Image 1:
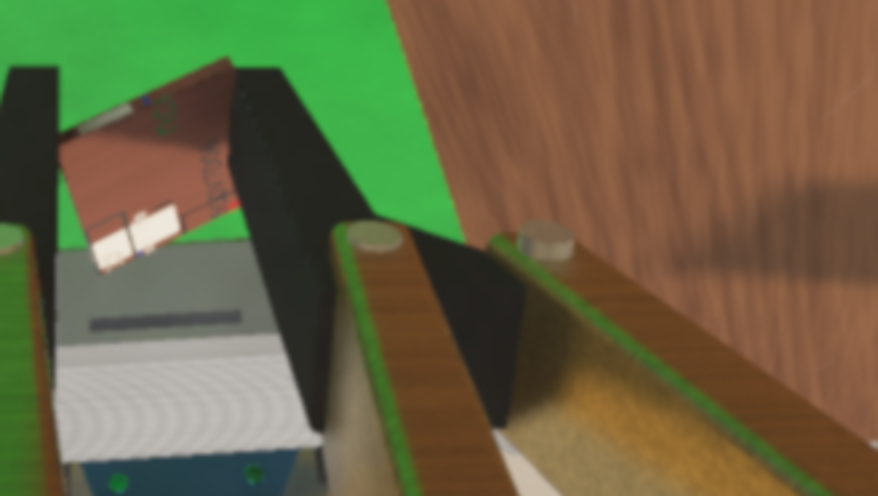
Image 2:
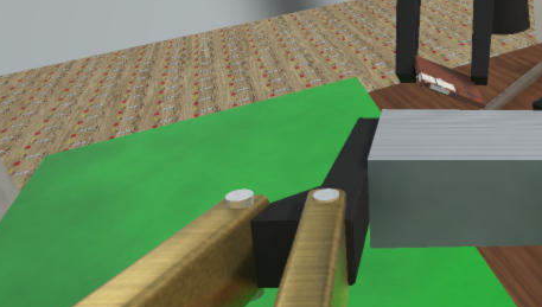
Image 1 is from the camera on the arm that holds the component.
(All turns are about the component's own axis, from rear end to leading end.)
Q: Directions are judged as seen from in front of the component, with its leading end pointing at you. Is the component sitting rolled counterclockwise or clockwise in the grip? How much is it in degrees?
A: clockwise, 23°
